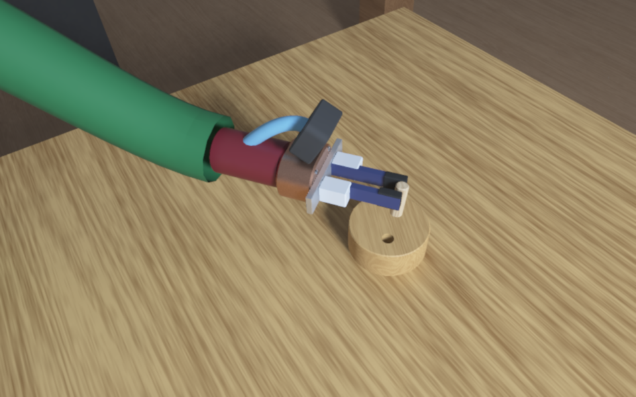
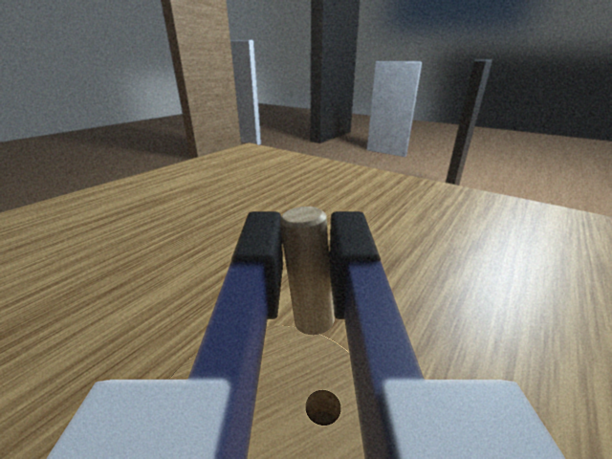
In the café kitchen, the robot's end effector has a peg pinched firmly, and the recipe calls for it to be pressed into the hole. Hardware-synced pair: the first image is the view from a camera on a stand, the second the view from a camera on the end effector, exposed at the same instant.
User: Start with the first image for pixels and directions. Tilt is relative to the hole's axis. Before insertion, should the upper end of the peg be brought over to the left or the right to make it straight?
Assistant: left
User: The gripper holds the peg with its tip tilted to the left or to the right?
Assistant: The tip is tilted to the left.
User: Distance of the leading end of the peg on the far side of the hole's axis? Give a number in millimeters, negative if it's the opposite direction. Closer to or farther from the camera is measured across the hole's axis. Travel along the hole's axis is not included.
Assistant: 2.7
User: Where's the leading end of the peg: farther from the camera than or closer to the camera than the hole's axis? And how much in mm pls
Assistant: 2.7 mm farther
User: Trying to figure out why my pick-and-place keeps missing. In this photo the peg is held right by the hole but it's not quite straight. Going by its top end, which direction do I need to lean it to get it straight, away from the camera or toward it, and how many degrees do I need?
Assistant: Toward the camera, 5.0°
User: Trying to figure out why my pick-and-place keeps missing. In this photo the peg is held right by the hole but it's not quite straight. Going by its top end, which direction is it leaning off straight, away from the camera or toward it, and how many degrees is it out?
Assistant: Away from the camera, 5.0°
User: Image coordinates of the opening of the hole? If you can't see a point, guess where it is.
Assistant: (387, 238)
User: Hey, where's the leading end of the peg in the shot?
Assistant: (395, 213)
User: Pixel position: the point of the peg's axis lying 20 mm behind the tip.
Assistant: (399, 198)
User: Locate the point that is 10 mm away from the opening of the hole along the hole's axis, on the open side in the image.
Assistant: (388, 232)
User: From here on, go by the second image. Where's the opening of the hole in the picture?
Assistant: (323, 406)
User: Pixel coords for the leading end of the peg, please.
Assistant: (314, 322)
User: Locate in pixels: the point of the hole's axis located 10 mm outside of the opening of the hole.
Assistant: (323, 389)
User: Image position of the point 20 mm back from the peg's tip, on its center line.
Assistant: (308, 268)
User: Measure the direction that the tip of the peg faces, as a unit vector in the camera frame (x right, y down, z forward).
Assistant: [0.10, 0.89, 0.44]
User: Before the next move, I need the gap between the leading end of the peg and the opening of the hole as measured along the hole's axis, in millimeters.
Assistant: 37.4
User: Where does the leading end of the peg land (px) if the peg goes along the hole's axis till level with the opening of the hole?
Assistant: (313, 395)
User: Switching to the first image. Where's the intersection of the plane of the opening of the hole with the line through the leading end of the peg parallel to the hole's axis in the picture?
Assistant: (392, 237)
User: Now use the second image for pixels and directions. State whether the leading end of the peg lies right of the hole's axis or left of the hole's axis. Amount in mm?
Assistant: 3.8 mm left
